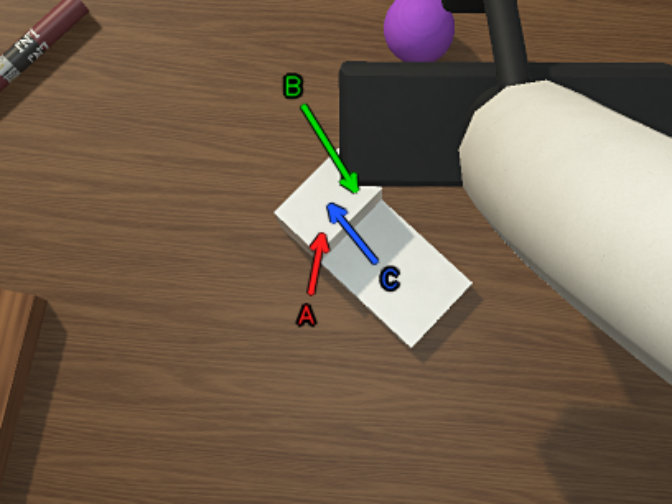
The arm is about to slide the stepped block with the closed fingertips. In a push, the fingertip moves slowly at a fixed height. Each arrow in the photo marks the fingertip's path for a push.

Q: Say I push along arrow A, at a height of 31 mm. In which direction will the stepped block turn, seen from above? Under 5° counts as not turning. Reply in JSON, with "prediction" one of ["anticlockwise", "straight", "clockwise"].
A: {"prediction": "clockwise"}
